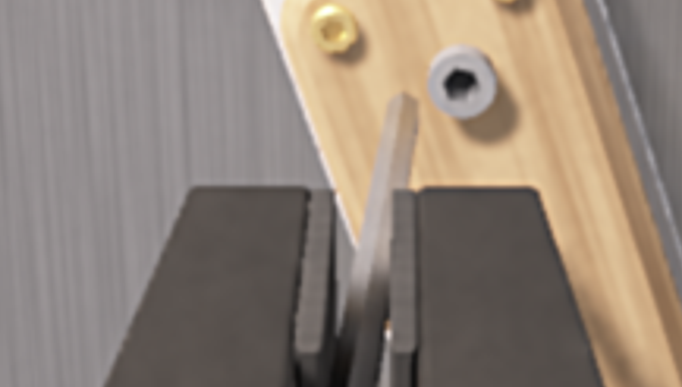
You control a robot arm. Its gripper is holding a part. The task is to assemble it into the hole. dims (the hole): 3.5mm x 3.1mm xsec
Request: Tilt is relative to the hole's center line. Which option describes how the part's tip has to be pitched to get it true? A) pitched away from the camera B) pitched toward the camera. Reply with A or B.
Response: B
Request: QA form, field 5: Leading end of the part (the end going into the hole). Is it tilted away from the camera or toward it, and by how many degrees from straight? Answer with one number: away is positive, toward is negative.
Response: 3°
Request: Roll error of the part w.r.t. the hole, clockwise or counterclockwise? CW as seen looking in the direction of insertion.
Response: Clockwise
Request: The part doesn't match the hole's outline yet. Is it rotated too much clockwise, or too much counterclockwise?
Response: It's rotated too much clockwise.
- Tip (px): (404, 107)
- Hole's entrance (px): (461, 85)
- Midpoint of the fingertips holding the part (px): (364, 277)
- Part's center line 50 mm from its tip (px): (357, 364)
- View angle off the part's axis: 18 deg
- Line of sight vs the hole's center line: 19 deg
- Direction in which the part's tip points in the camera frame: [0.06, -0.25, 0.97]
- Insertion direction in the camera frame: [0.07, -0.30, 0.95]
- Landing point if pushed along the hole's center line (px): (411, 73)
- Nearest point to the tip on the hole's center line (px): (456, 120)
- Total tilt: 3 deg
